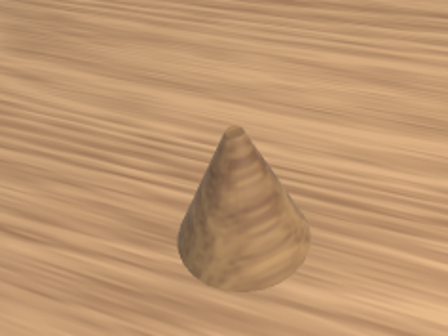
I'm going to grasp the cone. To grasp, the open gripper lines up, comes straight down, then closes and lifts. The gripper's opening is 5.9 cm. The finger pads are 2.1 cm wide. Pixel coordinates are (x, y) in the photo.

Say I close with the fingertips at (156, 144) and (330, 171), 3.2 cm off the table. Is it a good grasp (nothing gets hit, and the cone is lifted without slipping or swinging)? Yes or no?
Yes
